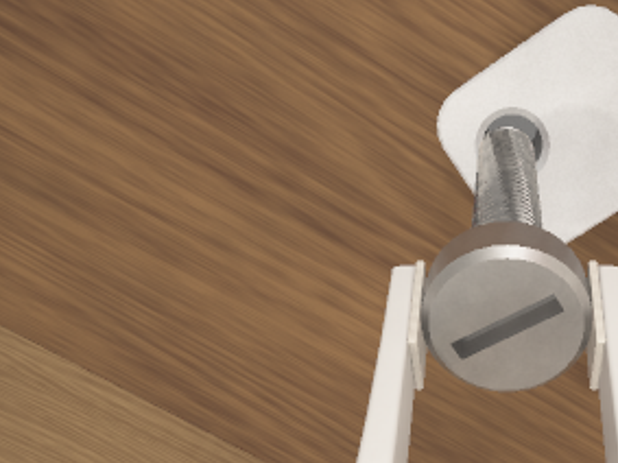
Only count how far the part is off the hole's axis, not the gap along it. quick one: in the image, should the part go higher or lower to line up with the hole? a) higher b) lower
a

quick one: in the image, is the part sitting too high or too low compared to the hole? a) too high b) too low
b

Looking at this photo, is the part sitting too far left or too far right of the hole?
It's sitting too far left.

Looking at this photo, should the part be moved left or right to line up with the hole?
It should be moved right.

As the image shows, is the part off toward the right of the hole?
No

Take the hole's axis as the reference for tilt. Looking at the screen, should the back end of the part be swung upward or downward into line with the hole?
upward
